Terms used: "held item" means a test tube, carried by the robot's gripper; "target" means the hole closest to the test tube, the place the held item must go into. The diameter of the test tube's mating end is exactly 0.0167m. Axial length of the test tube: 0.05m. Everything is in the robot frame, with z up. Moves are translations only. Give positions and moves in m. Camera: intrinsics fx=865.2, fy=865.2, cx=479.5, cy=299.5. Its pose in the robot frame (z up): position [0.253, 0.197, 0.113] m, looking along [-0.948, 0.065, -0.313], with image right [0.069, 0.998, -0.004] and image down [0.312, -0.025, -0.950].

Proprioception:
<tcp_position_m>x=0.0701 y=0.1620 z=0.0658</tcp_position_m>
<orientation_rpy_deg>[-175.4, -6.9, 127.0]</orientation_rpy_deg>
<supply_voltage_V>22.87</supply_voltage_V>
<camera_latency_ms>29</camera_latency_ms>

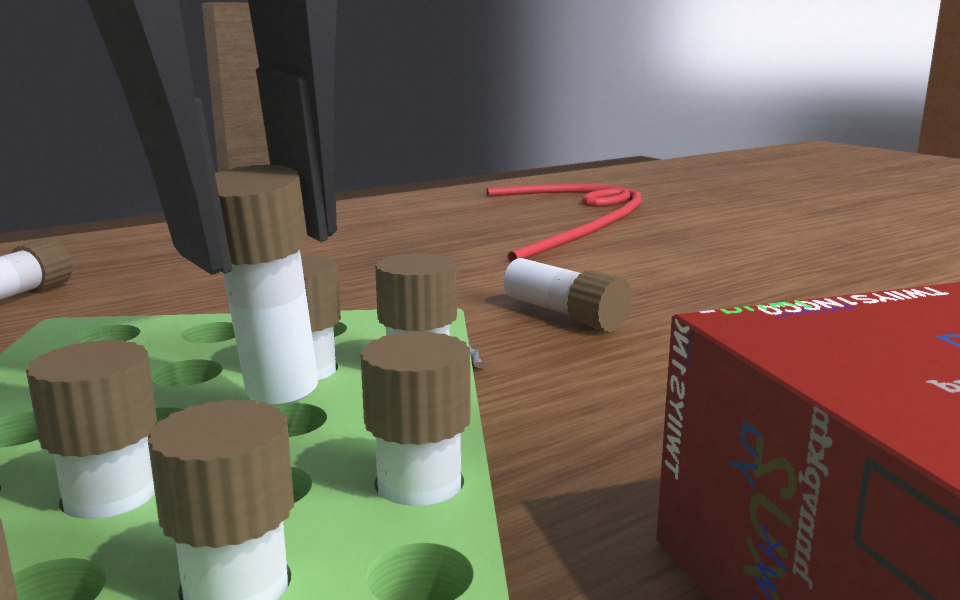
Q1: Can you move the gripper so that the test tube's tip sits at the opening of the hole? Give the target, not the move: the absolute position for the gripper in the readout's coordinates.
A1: x=0.0727 y=0.1630 z=0.0590
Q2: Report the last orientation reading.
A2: [-175.4, -6.9, 127.0]
